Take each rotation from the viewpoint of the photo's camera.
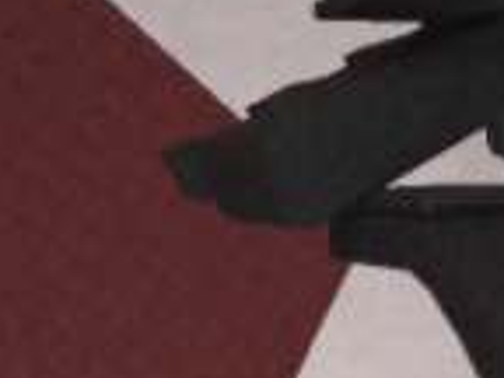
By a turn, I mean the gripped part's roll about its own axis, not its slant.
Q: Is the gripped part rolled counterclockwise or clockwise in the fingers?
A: counterclockwise
